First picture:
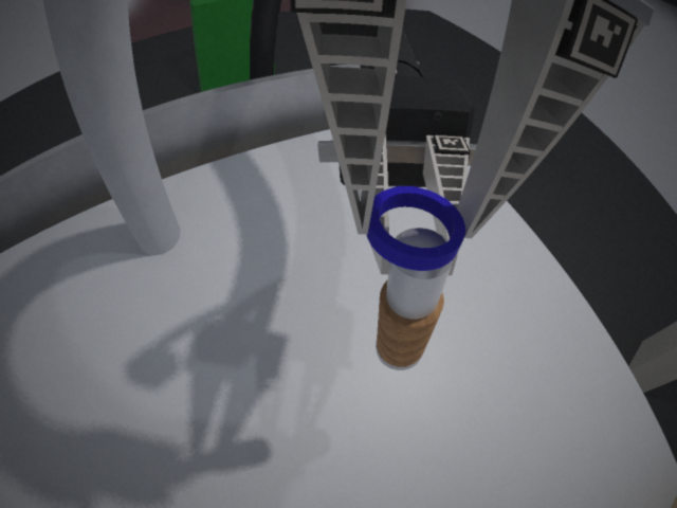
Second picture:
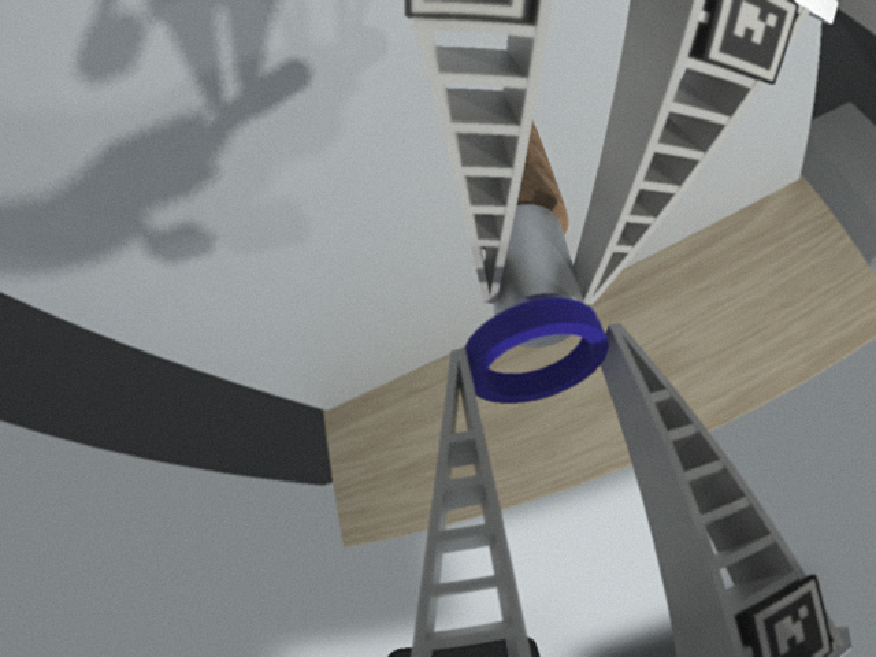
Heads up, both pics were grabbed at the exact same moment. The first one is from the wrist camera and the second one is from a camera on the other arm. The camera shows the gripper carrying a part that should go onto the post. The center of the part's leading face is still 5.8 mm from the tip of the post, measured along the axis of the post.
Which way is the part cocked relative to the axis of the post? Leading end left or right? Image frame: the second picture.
Left
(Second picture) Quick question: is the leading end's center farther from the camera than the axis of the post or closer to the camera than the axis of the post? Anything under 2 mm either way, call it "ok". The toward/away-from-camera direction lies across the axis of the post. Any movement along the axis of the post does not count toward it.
Closer
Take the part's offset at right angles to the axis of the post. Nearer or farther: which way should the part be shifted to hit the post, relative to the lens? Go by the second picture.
Farther
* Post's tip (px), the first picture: (422, 248)
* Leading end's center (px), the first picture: (413, 232)
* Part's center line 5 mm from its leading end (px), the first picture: (416, 221)
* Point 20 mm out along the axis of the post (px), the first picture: (430, 207)
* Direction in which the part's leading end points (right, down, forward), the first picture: [-0.05, 0.64, 0.77]
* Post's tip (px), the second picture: (542, 328)
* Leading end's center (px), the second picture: (532, 344)
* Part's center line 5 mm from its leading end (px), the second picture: (538, 362)
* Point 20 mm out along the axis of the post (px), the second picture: (555, 404)
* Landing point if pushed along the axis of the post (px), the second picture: (528, 323)
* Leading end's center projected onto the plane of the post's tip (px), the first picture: (411, 243)
